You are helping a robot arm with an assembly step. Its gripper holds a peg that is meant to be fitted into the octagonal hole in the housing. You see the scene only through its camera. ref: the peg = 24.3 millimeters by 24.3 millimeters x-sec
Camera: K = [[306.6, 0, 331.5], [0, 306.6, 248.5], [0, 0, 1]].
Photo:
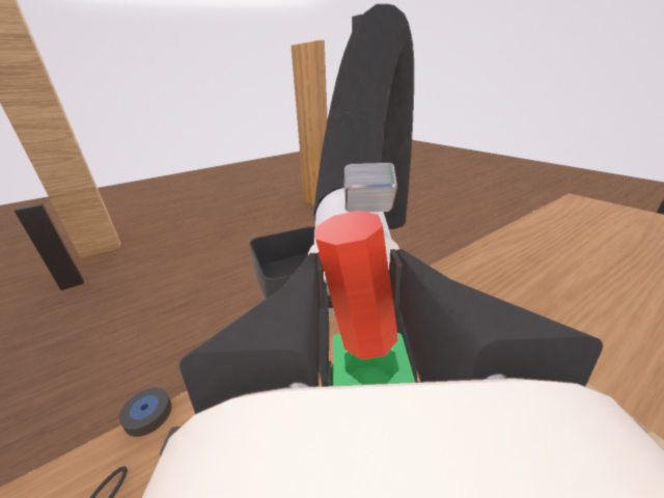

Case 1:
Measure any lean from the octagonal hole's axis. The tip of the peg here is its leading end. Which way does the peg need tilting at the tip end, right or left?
Left
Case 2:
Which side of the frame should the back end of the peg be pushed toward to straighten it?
Right
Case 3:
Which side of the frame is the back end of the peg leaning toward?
Left
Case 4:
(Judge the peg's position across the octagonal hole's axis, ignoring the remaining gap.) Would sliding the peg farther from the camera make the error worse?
No
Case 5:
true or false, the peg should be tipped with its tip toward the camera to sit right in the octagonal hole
true
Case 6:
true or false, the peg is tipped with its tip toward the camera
false
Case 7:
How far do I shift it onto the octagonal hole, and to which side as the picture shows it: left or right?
1.2 mm to the right
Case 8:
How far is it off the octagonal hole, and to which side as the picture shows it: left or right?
1.2 mm to the left
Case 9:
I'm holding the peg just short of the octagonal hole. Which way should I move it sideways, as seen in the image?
Right.
